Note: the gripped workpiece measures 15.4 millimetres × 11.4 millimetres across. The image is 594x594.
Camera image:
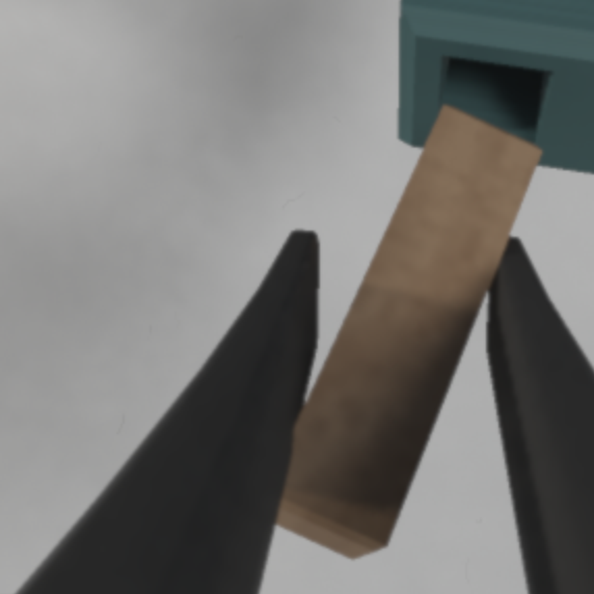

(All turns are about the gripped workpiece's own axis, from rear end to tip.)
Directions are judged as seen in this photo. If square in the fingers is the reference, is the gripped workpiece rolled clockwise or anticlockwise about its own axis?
Clockwise
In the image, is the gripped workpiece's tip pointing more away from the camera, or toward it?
Away
